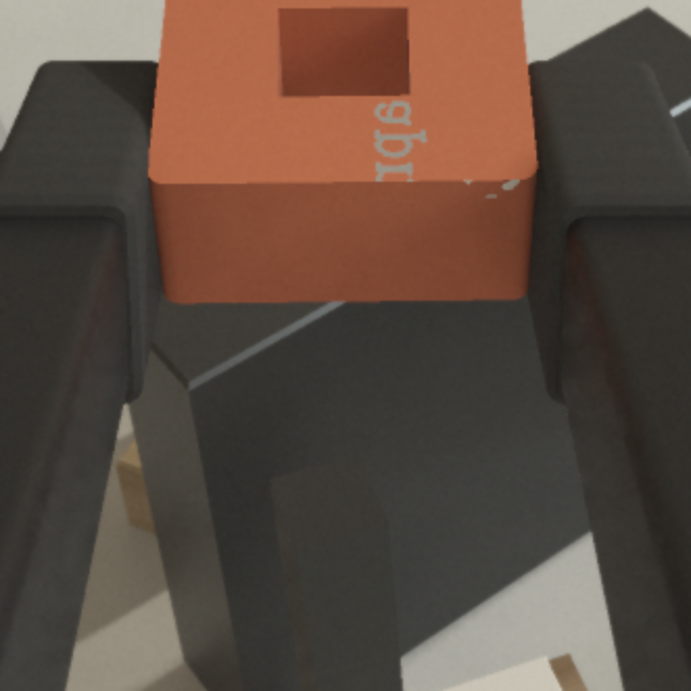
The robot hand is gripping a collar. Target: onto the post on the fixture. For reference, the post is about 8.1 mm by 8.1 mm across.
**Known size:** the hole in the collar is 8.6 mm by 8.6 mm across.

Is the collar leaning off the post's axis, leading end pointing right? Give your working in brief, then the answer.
Leading end at (345, 173)
10 mm back along its center line: (343, 65)
If it were straight, that would be at (335, 61)
The difference has a component of 6.9 px right
At about 15.31 px/mm, that's 6.9 / 15.31 = 0.5 mm
Its rear end leans asin(0.5 / 10) = 3° that way, so its leading end points left
Final answer: No
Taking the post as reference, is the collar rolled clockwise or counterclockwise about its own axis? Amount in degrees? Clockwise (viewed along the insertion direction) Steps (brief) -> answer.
Across its leading end, its midline runs from (173, 175) to (518, 171)
Matched to the post, that would run from (179, 215) to (506, 132)
So it's rolled about 19° clockwise
Final answer: 19 deg clockwise
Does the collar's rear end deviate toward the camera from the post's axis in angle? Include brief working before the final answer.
Leading end at (345, 173)
10 mm back along its center line: (343, 65)
If it were straight, that would be at (335, 61)
The difference has a component of 4.8 px toward the camera
At about 9.75 px/mm, that's 4.8 / 9.75 = 0.5 mm
Its rear end leans asin(0.5 / 10) = 3° that way, so its leading end points away from the camera
Final answer: Yes
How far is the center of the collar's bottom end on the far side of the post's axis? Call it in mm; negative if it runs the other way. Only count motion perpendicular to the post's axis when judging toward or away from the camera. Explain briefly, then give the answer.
Leading end at (345, 173), post at (328, 501)
Gap along the axis ≈ 42.0 mm
Pushed straight on, it lands at (380, 543)
Its miss has a component of 47.4 px toward the camera
Scale that way ≈ 9.65 px/mm
Offset = 47.4 / 9.65 = 4.9 mm
Final answer: -4.9
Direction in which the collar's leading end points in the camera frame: [0.02, 0.71, 0.70]
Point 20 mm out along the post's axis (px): (309, 342)
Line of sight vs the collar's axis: 45 deg
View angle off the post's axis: 38 deg
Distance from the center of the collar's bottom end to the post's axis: 6.3 mm
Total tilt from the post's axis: 4 deg
